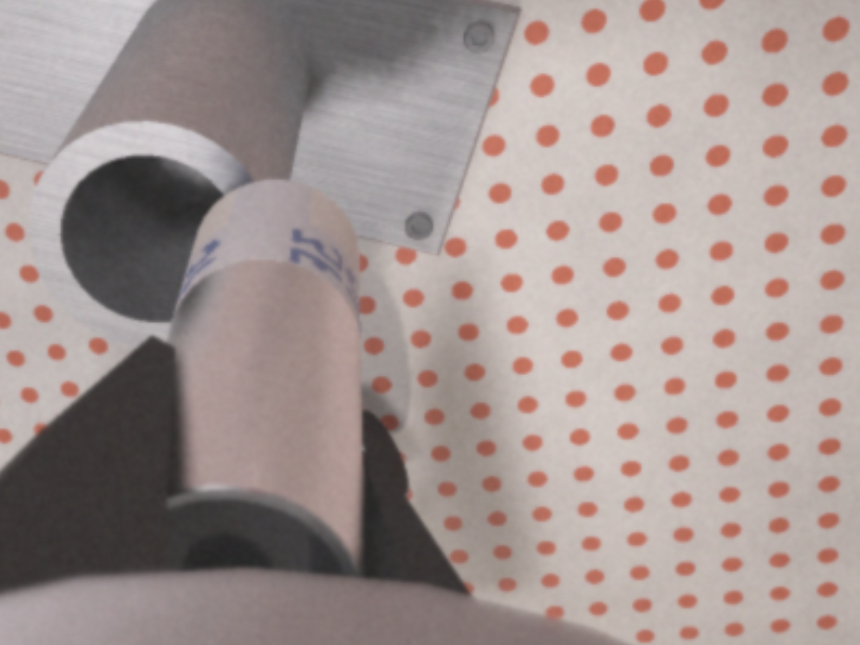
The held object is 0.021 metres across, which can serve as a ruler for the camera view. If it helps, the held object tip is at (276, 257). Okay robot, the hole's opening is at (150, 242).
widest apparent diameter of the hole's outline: 184 px
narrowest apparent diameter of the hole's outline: 164 px
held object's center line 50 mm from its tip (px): (247, 465)
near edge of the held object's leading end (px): (300, 182)
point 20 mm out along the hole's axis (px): (120, 316)
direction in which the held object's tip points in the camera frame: [0.12, -0.49, 0.86]
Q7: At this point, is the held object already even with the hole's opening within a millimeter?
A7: yes
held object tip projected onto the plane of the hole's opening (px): (276, 254)
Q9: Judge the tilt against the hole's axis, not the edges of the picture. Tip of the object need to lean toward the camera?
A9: Yes
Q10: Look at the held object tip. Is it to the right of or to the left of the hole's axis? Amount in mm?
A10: right, 16.1 mm
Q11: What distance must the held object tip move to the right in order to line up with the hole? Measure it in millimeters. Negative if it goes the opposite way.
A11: -16.1
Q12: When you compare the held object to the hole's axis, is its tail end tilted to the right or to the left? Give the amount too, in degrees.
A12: right, 0.9 deg
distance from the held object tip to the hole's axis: 16.4 mm
